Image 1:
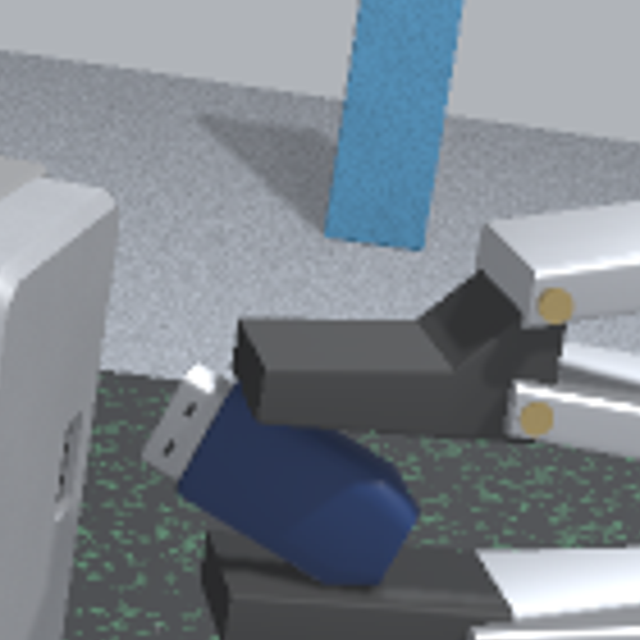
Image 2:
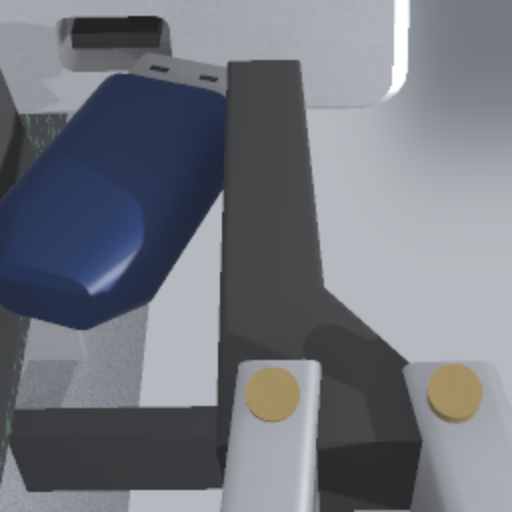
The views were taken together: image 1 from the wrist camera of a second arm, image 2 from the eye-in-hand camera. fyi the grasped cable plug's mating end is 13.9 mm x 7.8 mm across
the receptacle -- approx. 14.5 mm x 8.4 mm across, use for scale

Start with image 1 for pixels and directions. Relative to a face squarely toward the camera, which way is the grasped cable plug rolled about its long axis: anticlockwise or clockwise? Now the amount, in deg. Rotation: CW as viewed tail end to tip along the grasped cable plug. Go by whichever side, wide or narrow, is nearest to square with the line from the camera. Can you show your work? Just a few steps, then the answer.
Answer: Across its tip, its midline runs from (144, 451) to (191, 366)
Square to the camera, that would run from (141, 454) to (194, 364)
So it's rolled about 22° anticlockwise
=> Anticlockwise, 22°
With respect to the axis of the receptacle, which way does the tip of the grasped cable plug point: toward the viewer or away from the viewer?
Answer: Toward
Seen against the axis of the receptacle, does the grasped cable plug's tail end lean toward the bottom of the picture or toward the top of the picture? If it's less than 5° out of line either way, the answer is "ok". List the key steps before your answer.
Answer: Tip at (167, 409)
30 mm back along its center line: (361, 525)
If it were straight, that would be at (386, 453)
The difference has a component of 75.3 px toward the bottom of the picture
At about 7.67 px/mm, that's 75.3 / 7.67 = 9.8 mm
Its tail end leans asin(9.8 / 30) = 19° that way, so its tip points toward the top of the picture
=> Down
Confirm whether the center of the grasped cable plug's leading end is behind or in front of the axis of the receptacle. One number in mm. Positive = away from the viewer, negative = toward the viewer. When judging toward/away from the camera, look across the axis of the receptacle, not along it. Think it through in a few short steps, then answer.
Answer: Image 1: tip at (167, 409), receptacle at (69, 466)
Image 2: tip at (196, 87), receptacle at (114, 44)
Let g be the gap along the axis, d the offset away from image 1's camera, and s the offset downward in image 1
s ≈ -10.1 mm
In image 1 it looks 11.3 mm out along the axis: 0.98 g + 0.21 d = 11.3
In image 2 it looks 2.9 mm out along the axis: 0.58 g + 0.81 d - 0.05 s = 2.9
Solving: g = 12.9 mm, d = -6.3 mm
=> -6.3
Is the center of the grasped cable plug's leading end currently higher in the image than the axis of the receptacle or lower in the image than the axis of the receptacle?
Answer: Higher
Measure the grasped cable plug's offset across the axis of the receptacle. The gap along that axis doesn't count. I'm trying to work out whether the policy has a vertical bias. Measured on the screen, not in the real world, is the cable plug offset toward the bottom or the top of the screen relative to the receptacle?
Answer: Top
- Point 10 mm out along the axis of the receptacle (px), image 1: (139, 480)
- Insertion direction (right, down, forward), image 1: [-0.97, -0.17, 0.15]
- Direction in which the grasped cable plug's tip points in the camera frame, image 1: [-0.86, -0.50, 0.11]
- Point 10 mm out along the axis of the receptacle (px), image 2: (103, 91)
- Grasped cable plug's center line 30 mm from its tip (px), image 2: (71, 255)
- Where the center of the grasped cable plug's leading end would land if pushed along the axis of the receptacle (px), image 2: (204, 26)
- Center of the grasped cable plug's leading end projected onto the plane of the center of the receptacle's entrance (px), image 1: (75, 390)
